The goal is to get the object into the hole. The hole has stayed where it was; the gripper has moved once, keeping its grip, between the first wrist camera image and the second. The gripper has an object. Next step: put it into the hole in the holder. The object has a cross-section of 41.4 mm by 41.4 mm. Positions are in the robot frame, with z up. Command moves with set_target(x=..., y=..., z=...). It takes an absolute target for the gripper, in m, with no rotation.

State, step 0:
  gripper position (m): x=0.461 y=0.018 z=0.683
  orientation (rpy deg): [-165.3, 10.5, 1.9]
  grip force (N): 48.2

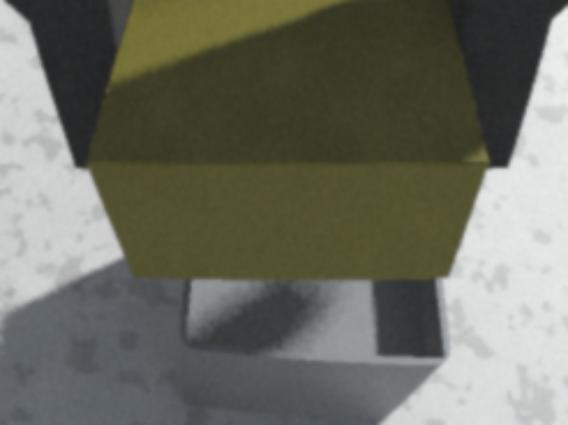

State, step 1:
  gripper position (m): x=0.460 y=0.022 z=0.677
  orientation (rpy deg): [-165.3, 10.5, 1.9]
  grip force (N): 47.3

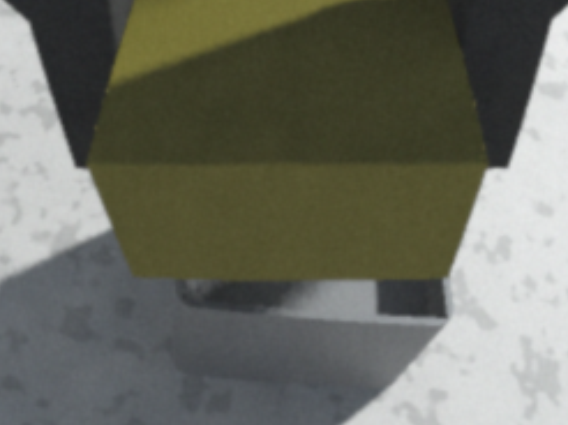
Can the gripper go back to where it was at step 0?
set_target(x=0.461, y=0.018, z=0.683)
